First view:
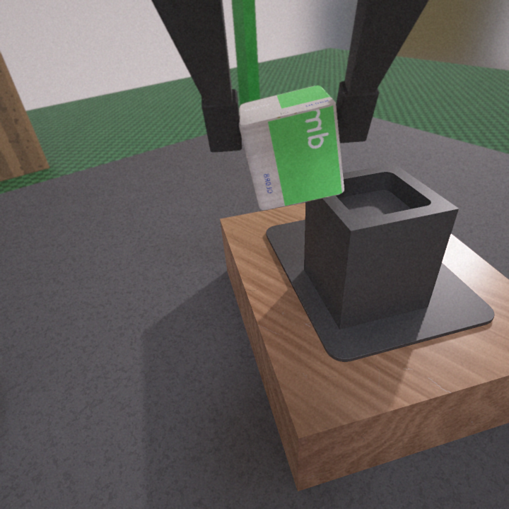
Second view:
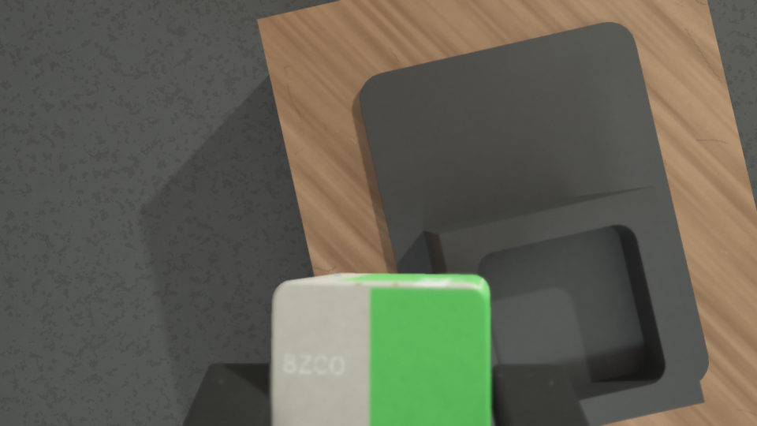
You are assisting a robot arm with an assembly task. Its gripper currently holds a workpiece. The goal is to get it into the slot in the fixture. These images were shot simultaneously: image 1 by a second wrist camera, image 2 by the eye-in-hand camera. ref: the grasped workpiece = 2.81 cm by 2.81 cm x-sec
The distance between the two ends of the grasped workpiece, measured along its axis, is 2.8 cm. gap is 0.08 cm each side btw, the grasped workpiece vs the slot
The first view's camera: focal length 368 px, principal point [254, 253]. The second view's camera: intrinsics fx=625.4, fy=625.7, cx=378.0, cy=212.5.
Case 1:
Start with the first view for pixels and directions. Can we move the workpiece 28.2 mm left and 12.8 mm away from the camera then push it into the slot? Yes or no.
No. That move goes the wrong way. Swing the workpiece's back end 10° right, pivoting on its leading end. Roll it 13° counterclockwise, as seen from its back end. Shift the workpiece 28.2 mm right and 12.8 mm away from the camera. Then push it straight in.

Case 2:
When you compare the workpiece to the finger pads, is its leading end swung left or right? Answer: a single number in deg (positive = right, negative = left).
9

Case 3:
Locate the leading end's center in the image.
[297, 185]

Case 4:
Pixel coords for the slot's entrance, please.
[375, 192]

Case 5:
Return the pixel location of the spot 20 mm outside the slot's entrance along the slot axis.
[383, 140]

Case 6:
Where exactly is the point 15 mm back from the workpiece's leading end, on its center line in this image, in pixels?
[289, 144]

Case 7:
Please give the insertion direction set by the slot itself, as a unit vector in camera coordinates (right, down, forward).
[0.06, 0.80, 0.60]

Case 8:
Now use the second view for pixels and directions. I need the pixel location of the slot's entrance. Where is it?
[571, 318]

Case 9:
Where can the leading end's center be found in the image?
[405, 357]

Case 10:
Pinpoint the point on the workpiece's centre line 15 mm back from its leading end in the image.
[392, 374]

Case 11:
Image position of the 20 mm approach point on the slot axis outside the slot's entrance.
[610, 338]

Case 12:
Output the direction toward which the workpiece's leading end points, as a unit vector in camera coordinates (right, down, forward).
[0.17, 0.06, 0.98]

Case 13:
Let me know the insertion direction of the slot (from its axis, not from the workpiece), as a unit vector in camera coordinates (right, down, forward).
[0.01, 0.01, 1.00]

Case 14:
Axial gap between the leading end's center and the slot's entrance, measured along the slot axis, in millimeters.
8.2 mm

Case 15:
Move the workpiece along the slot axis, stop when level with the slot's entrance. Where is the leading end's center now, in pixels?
[404, 347]

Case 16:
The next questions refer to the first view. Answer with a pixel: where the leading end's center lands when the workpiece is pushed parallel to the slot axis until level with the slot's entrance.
[296, 205]

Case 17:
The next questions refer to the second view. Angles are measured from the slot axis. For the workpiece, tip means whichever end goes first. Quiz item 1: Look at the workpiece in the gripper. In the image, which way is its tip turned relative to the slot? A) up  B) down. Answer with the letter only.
B

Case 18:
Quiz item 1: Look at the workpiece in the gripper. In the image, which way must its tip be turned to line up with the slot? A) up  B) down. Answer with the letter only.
A
